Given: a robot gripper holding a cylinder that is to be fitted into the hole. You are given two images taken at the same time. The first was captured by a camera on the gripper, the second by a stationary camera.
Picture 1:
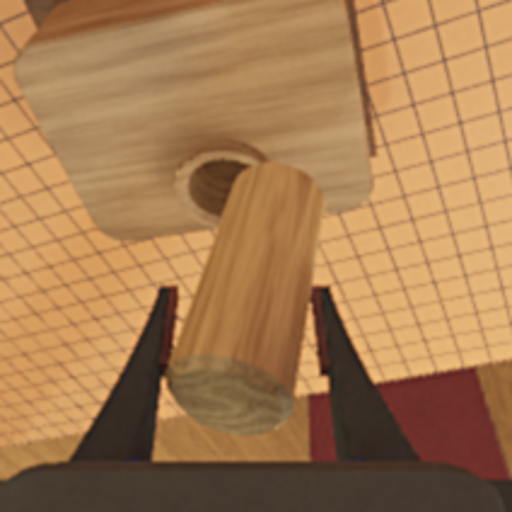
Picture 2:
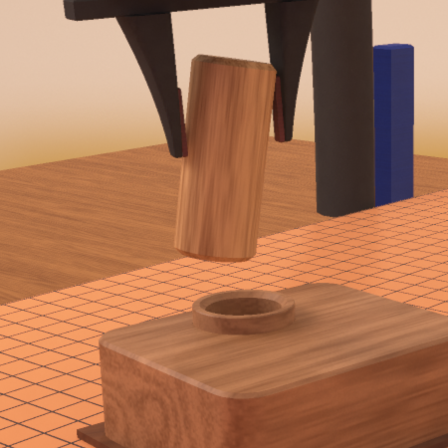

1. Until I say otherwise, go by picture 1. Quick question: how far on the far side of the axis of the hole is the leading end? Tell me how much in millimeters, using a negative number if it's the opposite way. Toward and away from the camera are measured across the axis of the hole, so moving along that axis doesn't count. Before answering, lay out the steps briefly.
Picture 1: leading end at (279, 195), hole at (225, 192)
Picture 2: leading end at (214, 255), hole at (243, 302)
Let g be the gap along the axis, d the offset away from picture 1's camera, and s the offset to the right in picture 1
s ≈ 17.3 mm
In picture 1 it looks -1.4 mm out along the axis: 0.66 g + 0.75 d - 0.05 s = -1.4
In picture 2 it looks 16.3 mm out along the axis: 0.96 g + 0.26 d - 0.09 s = 16.3
Solving: g = 24.7 mm, d = -22.4 mm
Answer: -22.4

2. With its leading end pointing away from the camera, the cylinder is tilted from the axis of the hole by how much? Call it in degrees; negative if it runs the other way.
-1

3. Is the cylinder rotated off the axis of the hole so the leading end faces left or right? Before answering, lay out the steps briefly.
Leading end at (279, 195)
50 mm back along its center line: (241, 341)
If it were straight, that would be at (276, 344)
The difference has a component of 34.8 px left
At about 4.45 px/mm, that's 34.8 / 4.45 = 7.8 mm
Its tail end leans asin(7.8 / 50) = 9° that way, so its leading end points right
Answer: Right

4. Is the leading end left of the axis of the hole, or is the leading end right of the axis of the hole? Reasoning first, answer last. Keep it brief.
Leading end at (279, 195), hole at (225, 192)
Gap along the axis ≈ 24.7 mm
Pushed straight in, it lands at (280, 145)
Its miss has a component of 50.4 px right
Scale that way ≈ 2.91 px/mm
Offset = 50.4 / 2.91 = 17.3 mm
Answer: Right
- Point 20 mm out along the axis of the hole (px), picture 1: (220, 233)
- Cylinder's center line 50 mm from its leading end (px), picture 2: (229, 105)
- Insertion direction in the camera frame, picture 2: [0.00, 0.95, 0.30]
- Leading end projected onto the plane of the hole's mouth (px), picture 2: (217, 325)
